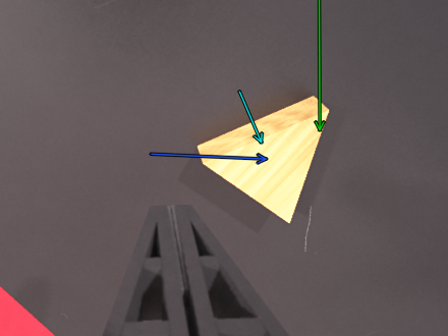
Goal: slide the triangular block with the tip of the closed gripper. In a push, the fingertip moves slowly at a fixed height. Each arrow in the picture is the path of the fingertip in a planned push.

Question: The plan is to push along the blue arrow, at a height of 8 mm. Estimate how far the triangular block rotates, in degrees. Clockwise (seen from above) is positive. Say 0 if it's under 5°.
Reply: 0
